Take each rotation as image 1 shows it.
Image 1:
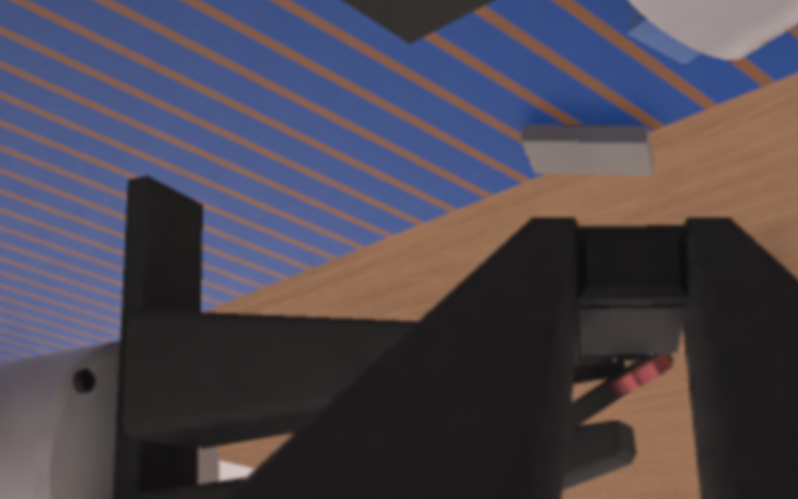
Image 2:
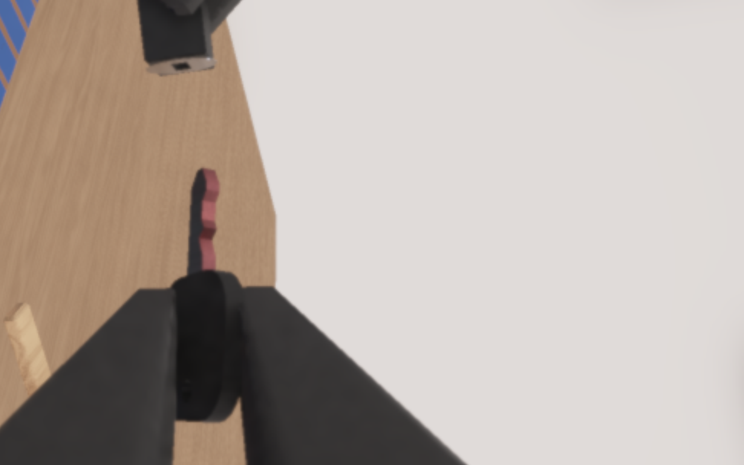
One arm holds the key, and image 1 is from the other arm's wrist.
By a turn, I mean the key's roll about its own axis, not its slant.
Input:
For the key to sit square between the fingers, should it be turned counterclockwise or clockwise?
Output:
clockwise

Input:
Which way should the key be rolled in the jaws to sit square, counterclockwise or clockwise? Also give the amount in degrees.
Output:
clockwise, 28°
